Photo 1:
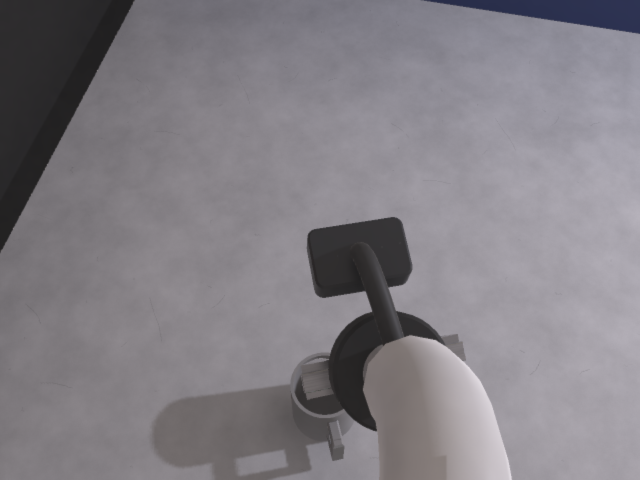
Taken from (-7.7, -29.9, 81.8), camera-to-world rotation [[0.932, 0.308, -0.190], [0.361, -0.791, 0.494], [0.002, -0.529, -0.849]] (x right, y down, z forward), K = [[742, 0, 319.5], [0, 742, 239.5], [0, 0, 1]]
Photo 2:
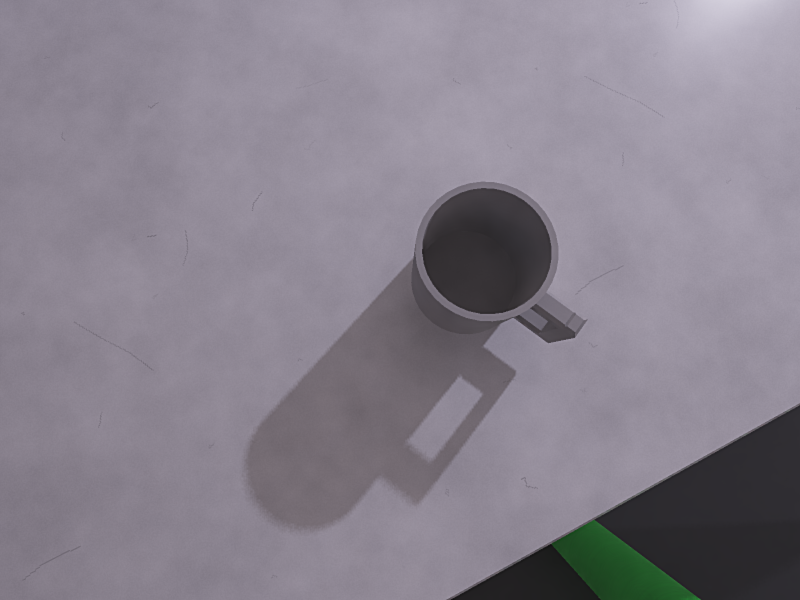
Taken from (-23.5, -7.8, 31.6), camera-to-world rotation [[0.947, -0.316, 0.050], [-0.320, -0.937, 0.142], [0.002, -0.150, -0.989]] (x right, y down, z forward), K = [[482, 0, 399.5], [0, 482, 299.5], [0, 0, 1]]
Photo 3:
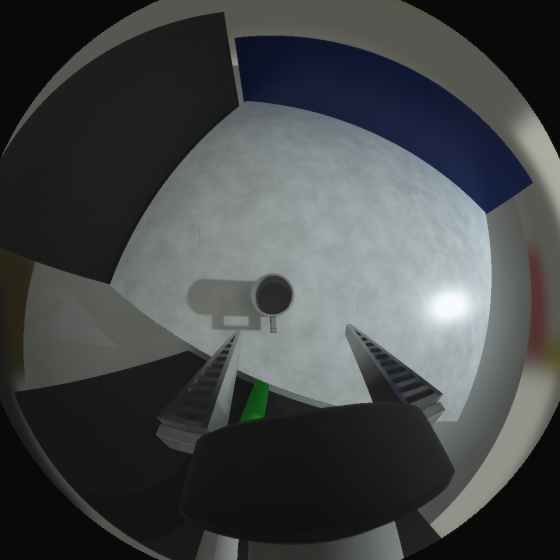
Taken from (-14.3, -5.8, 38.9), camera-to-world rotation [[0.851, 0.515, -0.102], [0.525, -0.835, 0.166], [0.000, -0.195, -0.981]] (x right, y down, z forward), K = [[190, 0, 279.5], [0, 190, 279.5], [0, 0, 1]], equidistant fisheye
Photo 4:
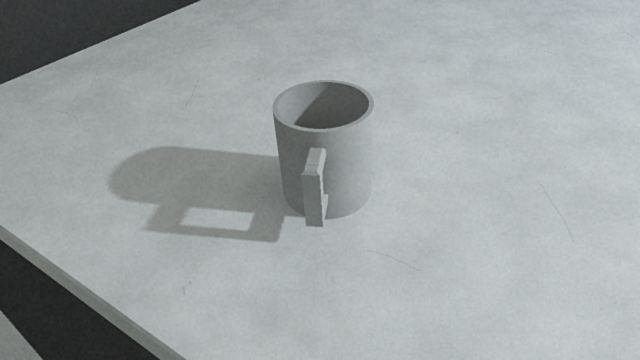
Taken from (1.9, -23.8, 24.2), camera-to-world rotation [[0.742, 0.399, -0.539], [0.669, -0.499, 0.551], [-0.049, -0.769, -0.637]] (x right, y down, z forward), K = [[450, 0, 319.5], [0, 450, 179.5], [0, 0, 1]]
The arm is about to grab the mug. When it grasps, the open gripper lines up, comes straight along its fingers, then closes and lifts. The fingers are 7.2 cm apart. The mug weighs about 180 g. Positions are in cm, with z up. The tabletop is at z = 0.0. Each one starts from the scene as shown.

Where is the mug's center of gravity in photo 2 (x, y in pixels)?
(481, 275)

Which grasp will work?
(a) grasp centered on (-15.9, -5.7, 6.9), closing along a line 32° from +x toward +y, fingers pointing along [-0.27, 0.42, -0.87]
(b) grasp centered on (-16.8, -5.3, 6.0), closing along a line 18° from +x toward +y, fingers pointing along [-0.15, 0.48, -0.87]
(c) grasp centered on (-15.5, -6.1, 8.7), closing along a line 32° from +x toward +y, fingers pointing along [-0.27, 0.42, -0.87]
(b)

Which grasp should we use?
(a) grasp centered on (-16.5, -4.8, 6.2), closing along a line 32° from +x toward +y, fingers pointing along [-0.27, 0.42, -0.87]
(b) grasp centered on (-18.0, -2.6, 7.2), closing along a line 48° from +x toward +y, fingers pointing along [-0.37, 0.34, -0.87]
(a)

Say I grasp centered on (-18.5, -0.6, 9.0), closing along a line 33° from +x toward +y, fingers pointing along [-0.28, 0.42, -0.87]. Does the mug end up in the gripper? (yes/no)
no

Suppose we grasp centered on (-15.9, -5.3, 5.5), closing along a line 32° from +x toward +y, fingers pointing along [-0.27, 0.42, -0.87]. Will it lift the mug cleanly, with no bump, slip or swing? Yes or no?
Yes
